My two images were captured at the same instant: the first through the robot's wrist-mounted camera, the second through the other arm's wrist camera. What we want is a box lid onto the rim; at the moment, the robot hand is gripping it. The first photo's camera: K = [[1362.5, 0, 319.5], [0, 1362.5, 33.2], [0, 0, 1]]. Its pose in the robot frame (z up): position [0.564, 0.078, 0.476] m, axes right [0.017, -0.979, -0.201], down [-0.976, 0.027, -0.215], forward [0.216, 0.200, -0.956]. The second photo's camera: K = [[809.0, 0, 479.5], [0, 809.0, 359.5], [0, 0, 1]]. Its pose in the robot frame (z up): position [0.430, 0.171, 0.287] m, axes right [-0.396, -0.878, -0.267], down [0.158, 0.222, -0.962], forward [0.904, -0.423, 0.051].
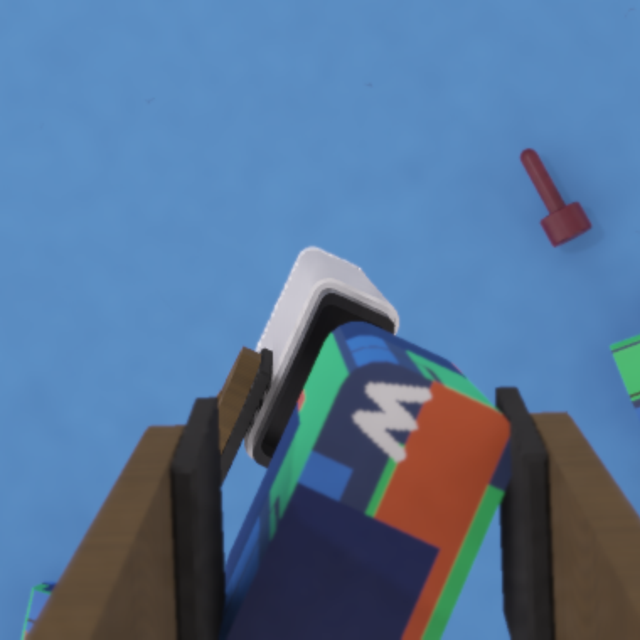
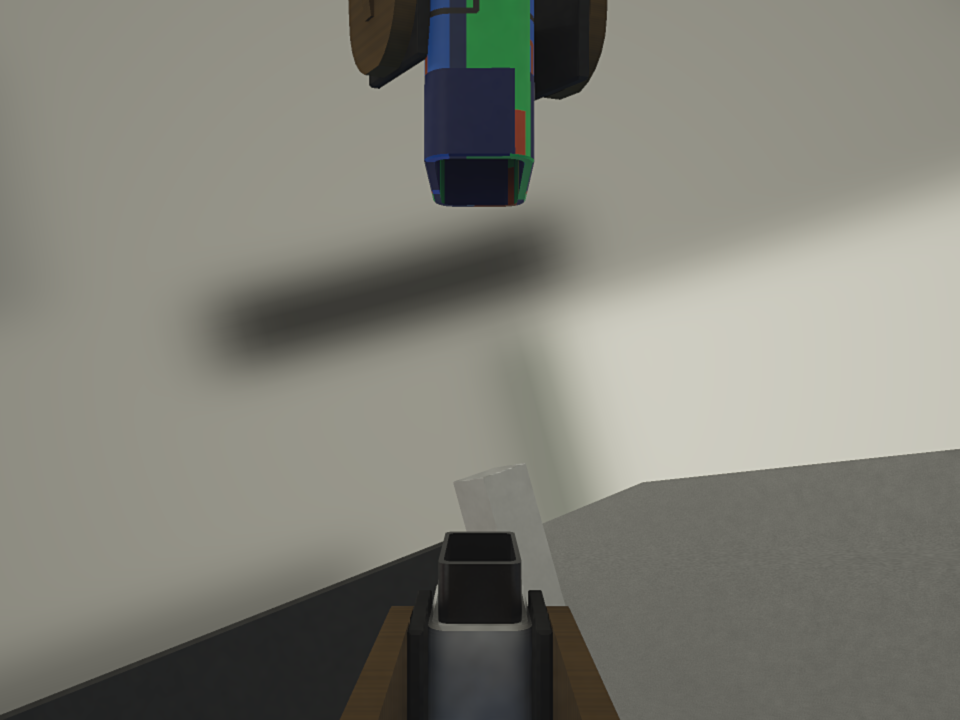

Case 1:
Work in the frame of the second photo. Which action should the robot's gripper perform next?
It's lined up and straight, so slide it straight on.
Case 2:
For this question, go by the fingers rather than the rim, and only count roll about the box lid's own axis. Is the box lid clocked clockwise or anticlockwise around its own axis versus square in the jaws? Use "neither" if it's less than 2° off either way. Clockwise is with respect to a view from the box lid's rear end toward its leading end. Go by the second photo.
Clockwise
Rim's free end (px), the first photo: (324, 390)
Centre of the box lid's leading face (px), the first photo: (347, 479)
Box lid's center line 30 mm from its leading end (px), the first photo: (366, 556)
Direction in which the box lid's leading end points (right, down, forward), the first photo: [-0.04, 0.10, 0.99]
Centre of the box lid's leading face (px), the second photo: (479, 184)
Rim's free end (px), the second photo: (479, 545)
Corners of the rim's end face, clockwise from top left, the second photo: (445, 531), (514, 531), (522, 563), (437, 563)
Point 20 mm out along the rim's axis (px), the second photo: (479, 424)
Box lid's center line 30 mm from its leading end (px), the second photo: (479, 10)
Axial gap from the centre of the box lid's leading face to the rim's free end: 60.3 mm
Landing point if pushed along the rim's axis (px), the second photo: (479, 545)
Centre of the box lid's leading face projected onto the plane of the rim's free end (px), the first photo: (324, 389)
